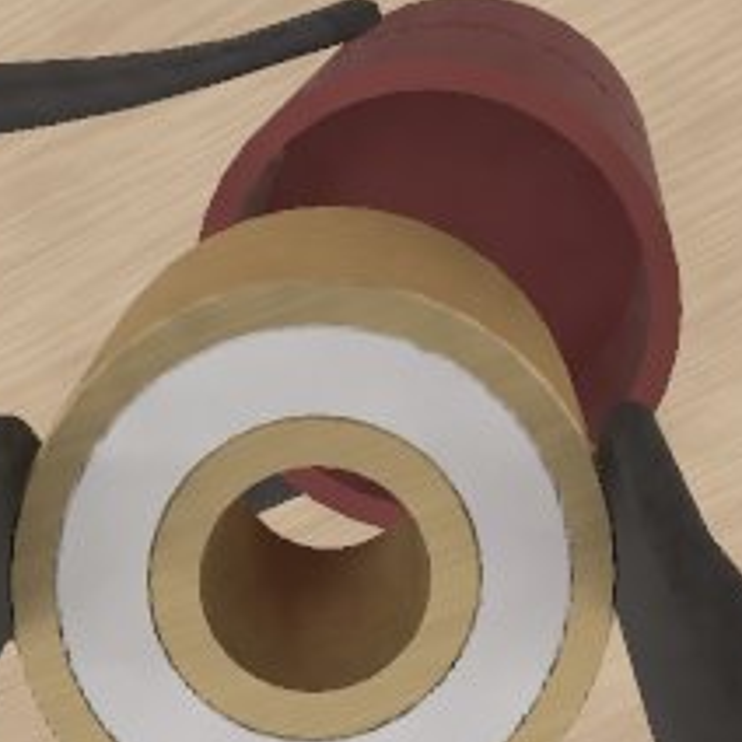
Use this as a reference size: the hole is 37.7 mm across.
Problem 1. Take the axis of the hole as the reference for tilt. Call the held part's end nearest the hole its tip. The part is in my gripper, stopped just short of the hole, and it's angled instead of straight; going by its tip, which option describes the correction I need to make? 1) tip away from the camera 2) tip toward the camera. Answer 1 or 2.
2

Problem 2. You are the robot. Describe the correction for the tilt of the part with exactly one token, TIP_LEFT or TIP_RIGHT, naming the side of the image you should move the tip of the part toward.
TIP_RIGHT

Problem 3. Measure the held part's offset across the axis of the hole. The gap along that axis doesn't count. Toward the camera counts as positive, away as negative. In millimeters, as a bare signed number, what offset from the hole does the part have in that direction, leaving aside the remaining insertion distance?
-6.1

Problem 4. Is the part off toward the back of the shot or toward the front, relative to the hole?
Toward the back

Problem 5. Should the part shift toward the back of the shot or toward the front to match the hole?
Toward the front

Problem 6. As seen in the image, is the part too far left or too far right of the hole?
Too far left

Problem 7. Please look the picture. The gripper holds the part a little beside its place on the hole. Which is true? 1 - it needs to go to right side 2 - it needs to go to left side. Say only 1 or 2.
1

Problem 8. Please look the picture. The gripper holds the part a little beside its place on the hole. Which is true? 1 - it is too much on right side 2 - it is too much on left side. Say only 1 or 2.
2
